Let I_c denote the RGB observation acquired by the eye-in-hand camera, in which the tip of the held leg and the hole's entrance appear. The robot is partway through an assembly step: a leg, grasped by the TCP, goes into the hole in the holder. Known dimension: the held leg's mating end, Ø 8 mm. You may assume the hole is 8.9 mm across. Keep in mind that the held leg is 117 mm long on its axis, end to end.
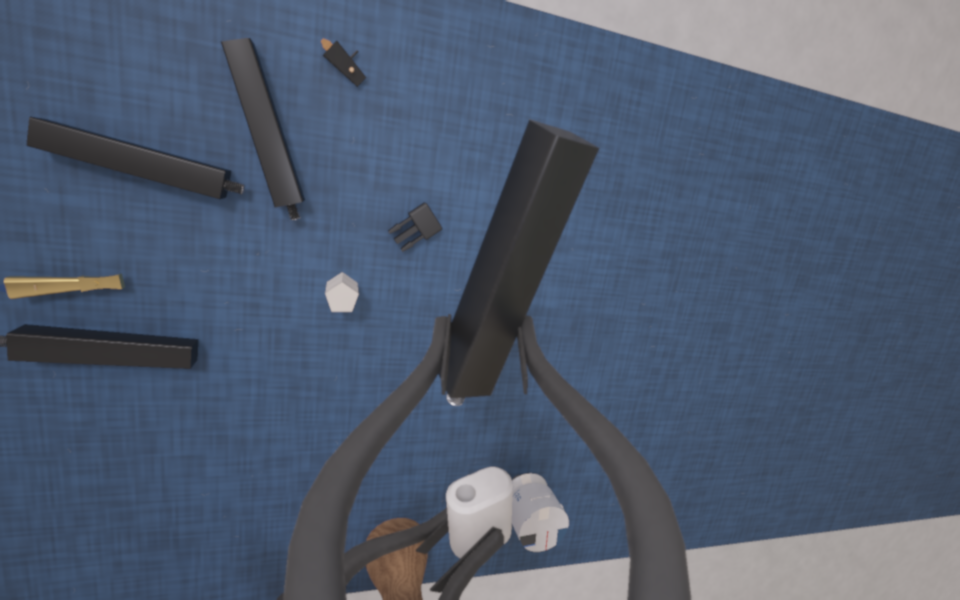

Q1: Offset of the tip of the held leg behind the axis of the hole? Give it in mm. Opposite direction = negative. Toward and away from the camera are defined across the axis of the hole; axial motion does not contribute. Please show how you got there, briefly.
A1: Tip at [454, 399], hole at [465, 493]
Gap along the axis ≈ 29.8 mm
Pushed straight in, it lands at [457, 446]
Its miss has a component of 46.6 px away from the viewer
Scale that way ≈ 1.85 px/mm
Offset = 46.6 / 1.85 = 25.2 mm
Final answer: 25.2
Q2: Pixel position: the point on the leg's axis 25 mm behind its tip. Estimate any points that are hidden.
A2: [472, 356]
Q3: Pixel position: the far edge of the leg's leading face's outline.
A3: [454, 393]
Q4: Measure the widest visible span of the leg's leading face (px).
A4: 18
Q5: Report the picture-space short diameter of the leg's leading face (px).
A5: 12
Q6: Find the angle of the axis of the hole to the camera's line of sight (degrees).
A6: 36
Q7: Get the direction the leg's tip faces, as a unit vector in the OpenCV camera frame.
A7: [-0.32, 0.82, 0.47]
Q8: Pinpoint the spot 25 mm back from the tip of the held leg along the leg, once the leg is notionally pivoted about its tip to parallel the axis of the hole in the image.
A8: [452, 353]
